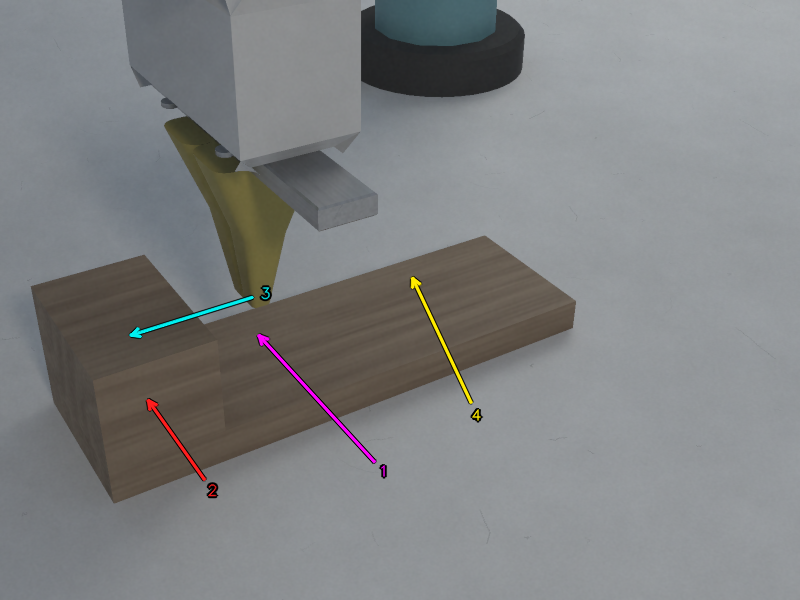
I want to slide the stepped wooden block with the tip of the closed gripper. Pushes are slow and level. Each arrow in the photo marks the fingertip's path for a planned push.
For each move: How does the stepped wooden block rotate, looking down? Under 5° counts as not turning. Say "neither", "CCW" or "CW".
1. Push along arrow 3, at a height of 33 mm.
neither
